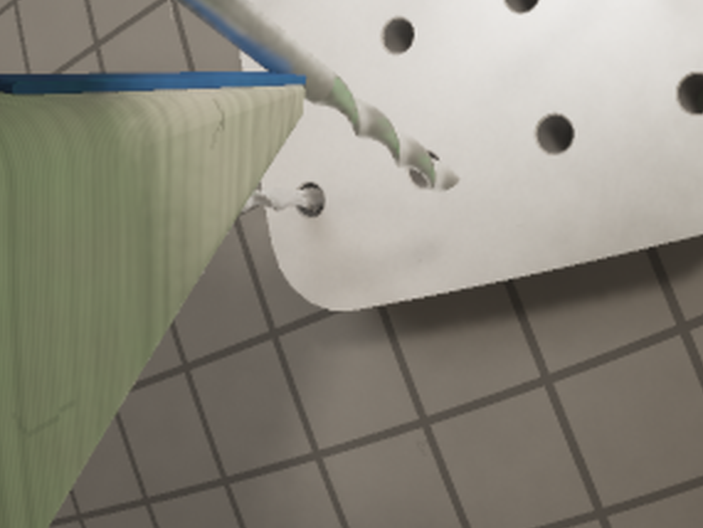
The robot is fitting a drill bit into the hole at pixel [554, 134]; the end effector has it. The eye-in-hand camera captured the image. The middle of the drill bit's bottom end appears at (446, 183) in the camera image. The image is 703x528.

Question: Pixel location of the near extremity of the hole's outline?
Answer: (572, 135)
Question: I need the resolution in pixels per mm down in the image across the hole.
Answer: 8.1
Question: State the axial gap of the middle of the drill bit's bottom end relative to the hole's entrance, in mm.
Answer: 18.6 mm
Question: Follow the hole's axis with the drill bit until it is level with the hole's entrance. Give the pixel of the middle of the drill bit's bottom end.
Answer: (511, 184)
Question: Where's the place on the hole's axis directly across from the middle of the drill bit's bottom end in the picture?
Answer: (495, 125)
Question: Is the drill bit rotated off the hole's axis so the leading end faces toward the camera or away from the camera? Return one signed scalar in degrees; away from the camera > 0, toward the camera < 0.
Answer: 0
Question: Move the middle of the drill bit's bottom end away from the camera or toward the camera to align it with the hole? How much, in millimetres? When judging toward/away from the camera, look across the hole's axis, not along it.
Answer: Toward, 5.1 mm
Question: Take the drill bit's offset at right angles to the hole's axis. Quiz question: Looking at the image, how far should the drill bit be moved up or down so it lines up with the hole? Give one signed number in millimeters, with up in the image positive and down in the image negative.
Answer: +6.7 mm
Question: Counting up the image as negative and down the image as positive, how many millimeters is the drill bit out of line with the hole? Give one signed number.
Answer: +6.7 mm
